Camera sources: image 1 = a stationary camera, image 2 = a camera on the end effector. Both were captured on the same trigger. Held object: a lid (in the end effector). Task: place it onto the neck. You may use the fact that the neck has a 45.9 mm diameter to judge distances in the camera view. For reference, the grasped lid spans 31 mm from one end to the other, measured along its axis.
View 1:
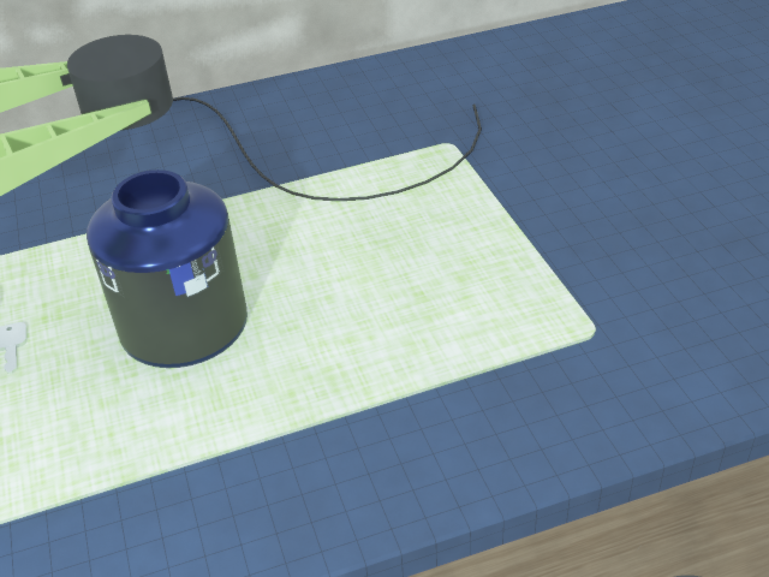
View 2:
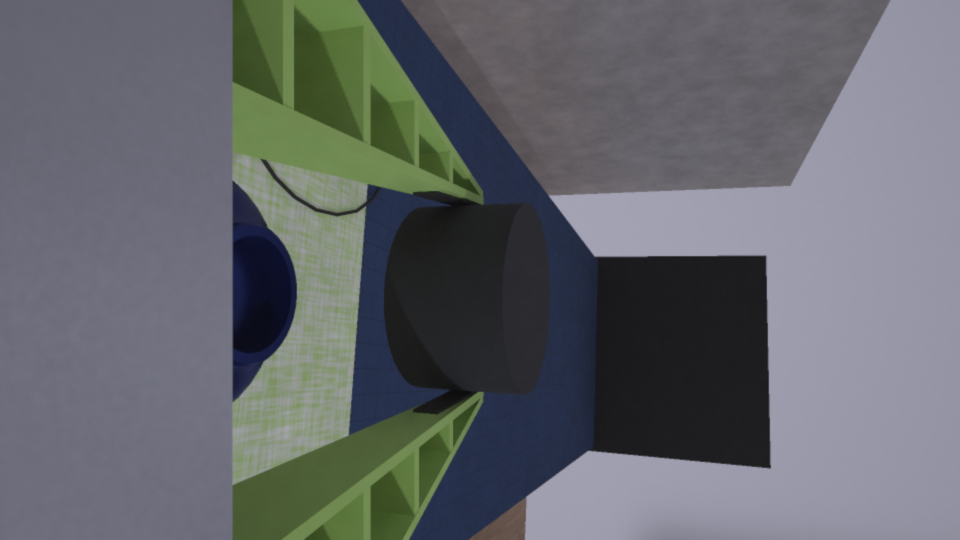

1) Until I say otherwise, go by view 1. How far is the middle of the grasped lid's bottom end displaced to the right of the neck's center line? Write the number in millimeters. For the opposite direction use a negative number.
0.5
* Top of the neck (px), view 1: x=148, y=190
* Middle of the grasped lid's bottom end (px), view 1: x=127, y=105
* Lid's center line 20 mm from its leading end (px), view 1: x=119, y=74
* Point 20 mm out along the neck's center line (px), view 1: x=141, y=163
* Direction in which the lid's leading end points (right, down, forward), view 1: [0.05, 0.74, 0.67]
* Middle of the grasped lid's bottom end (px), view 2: x=425, y=296
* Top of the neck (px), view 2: x=255, y=294
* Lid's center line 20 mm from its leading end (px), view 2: x=491, y=297
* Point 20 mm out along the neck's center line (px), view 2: x=308, y=295
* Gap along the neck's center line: 59.3 mm
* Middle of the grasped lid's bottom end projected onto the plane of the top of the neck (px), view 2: x=256, y=294
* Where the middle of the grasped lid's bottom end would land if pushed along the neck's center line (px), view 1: x=149, y=190
